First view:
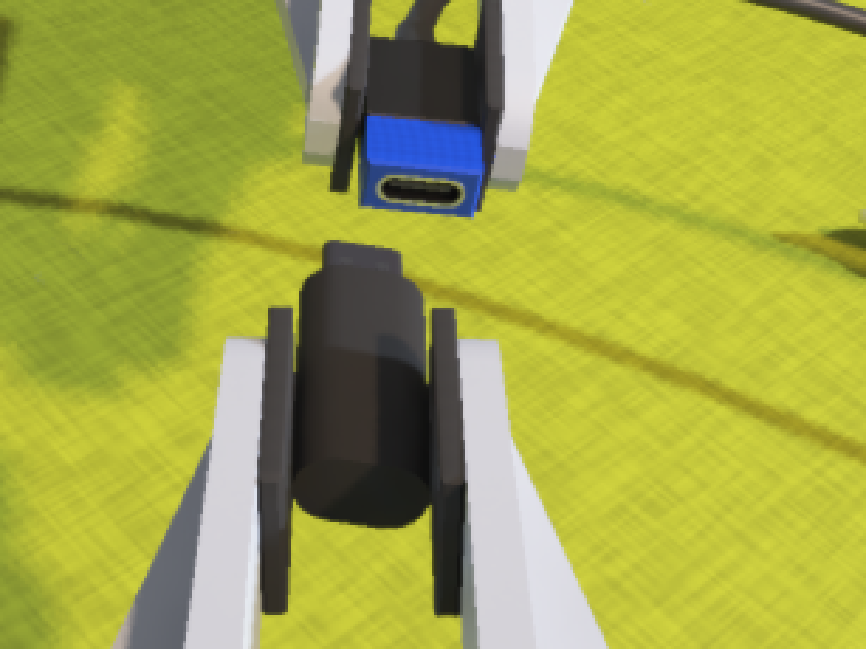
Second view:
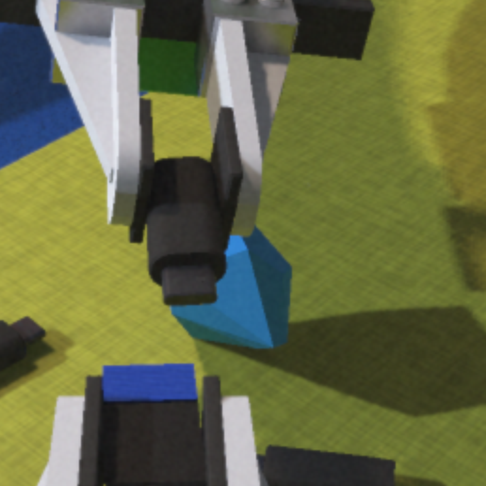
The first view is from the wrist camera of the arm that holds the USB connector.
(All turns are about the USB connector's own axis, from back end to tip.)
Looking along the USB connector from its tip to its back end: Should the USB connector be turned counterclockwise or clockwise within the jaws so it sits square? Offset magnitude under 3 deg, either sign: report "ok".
clockwise
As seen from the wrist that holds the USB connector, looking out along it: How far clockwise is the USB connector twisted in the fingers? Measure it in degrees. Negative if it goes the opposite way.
11
